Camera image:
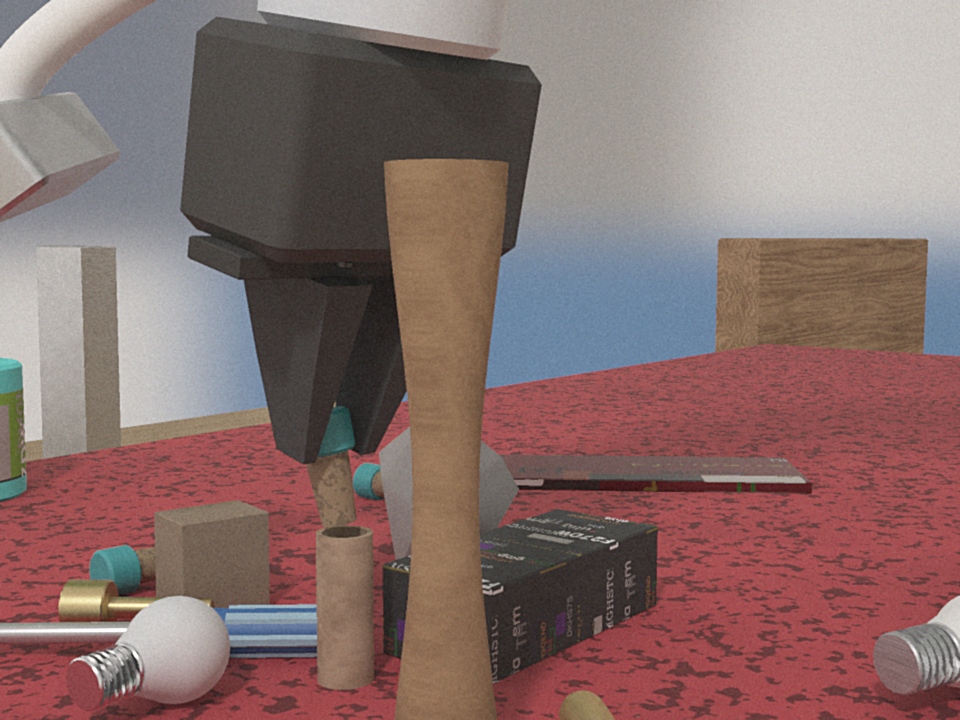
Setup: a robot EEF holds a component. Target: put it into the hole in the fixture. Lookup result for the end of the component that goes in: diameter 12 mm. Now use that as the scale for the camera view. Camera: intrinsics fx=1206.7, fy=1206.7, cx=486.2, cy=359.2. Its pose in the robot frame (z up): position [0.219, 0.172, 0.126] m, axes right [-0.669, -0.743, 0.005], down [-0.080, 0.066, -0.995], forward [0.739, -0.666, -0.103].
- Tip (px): (339, 522)
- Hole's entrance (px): (344, 532)
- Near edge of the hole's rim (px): (344, 537)
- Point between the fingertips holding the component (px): (326, 453)
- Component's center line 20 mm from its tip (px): (326, 453)
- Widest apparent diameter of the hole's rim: 46 px
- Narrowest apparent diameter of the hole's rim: 11 px
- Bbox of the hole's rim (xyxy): [321, 526, 367, 537]
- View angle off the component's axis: 80.0°
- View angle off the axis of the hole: 76.0°
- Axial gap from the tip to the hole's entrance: 2.3 mm
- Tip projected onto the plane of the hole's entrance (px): (339, 530)
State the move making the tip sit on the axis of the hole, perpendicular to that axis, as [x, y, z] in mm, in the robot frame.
[-2.3, 0.0, 0.0]
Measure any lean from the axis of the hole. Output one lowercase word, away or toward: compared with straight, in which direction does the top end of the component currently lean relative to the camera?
away
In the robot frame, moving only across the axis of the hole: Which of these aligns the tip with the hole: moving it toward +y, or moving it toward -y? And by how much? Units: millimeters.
0.0 mm
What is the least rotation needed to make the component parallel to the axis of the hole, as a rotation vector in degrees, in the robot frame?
[6, -9, 0]
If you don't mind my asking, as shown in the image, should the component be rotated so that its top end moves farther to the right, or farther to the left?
Its top end should move 10.1° farther to the right.
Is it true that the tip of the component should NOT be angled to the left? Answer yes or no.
no
